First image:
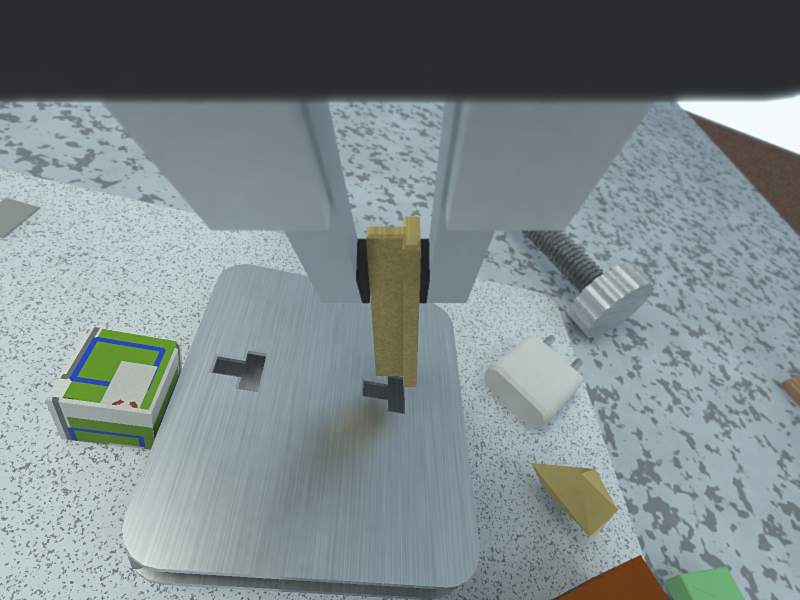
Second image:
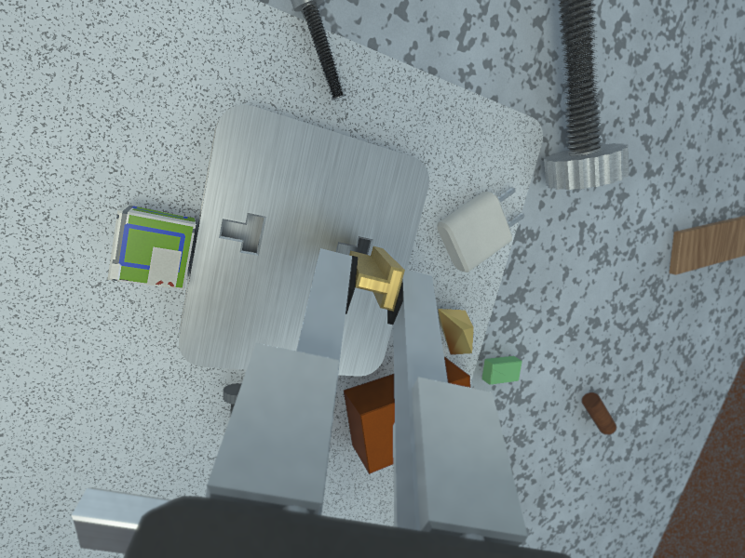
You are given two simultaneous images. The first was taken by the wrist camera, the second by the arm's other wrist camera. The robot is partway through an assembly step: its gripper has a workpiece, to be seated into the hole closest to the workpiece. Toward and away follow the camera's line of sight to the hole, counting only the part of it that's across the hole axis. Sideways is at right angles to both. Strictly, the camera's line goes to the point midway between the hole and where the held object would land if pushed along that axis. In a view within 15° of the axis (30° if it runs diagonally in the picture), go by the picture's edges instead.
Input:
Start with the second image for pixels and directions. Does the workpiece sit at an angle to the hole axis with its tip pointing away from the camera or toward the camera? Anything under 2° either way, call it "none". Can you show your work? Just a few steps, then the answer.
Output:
Tip at (363, 259)
50 mm back along its center line: (373, 276)
If it were straight, that would be at (407, 283)
The difference has a component of 30.9 px toward the camera
At about 2.14 px/mm, that's 30.9 / 2.14 = 14.4 mm
Its rear end leans asin(14.4 / 50) = 17° that way, so its tip points away from the camera
=> Away

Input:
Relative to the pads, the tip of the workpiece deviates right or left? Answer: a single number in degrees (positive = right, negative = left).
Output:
0

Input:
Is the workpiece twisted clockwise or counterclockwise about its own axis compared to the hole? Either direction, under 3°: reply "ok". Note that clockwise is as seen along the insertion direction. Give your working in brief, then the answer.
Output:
Across its tip, its midline runs from (350, 255) to (376, 262)
Matched to the hole, that would run from (350, 256) to (376, 262)
So it's rolled about 1° clockwise
=> ok
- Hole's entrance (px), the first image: (384, 390)
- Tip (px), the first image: (396, 371)
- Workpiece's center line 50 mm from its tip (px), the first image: (394, 279)
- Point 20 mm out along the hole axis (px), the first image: (398, 362)
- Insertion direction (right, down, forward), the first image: [-0.30, 0.67, 0.68]
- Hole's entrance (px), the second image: (353, 253)
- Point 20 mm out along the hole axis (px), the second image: (366, 261)
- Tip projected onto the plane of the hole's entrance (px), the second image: (354, 254)
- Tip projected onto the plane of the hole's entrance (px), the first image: (386, 390)

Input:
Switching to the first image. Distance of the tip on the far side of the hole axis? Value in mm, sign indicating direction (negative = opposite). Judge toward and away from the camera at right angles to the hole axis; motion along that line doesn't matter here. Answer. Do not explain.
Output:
0.3
